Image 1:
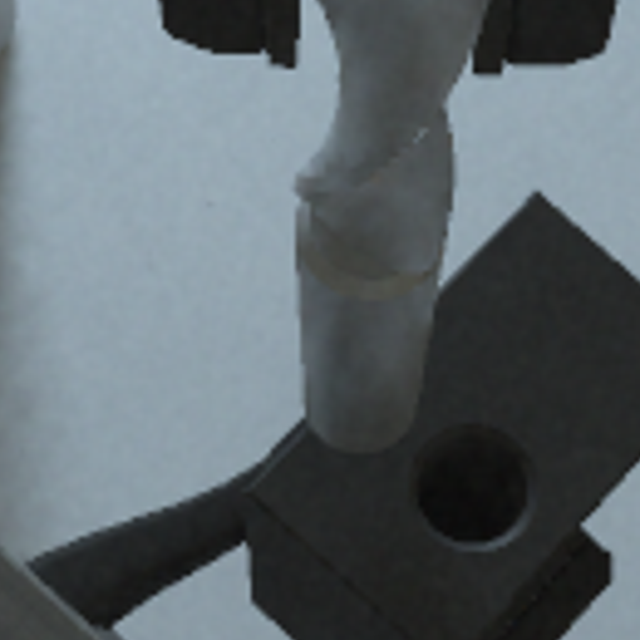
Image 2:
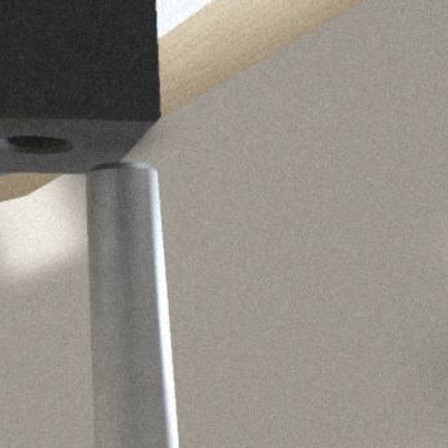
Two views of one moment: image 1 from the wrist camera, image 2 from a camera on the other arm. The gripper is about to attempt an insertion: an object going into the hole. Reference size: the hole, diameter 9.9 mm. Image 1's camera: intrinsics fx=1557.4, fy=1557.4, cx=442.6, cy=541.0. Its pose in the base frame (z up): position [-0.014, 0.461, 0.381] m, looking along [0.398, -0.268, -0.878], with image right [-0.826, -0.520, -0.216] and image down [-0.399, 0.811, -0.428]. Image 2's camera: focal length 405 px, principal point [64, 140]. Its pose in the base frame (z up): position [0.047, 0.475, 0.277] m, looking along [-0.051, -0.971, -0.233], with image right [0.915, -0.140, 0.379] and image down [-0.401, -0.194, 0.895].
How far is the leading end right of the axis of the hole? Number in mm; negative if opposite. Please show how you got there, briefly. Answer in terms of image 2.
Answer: Leading end at [120, 167], hole at [35, 145]
Gap along the axis ≈ 3.2 mm
Pushed straight in, it lands at [120, 144]
Its miss has a component of 84.9 px right
Scale that way ≈ 7.09 px/mm
Offset = 84.9 / 7.09 = 12.0 mm
=> 12.0
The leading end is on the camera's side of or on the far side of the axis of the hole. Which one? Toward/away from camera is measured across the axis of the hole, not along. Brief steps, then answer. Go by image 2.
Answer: Image 2: leading end at [120, 167], hole at [35, 145]
Image 1: leading end at [360, 402], hole at [473, 487]
Let g be the gap along the axis, d the offset away from image 2's camera, and s the offset to the right in image 2
s ≈ 12.0 mm
In image 2 it looks 2.5 mm out along the axis: 0.97 g + 0.22 d - 0.02 s = 2.5
In image 1 it looks 1.8 mm out along the axis: 0.26 g + 0.95 d + 0.18 s = 1.8
Solving: g = 3.1 mm, d = -1.2 mm
=> Camera's side
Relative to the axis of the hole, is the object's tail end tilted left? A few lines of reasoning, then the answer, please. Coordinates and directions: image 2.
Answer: Leading end at [120, 167]
30 mm back along its center line: [133, 414]
If it were straight, that would be at [123, 414]
The difference has a component of 10.2 px right
At about 8.4 px/mm, that's 10.2 / 8.4 = 1.2 mm
Its tail end leans asin(1.2 / 30) = 2° that way, so its leading end points left
=> No
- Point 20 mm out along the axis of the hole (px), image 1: [506, 425]
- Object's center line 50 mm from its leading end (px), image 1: [377, 121]
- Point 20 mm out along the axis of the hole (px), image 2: [29, 293]
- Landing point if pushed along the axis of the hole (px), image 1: [358, 412]
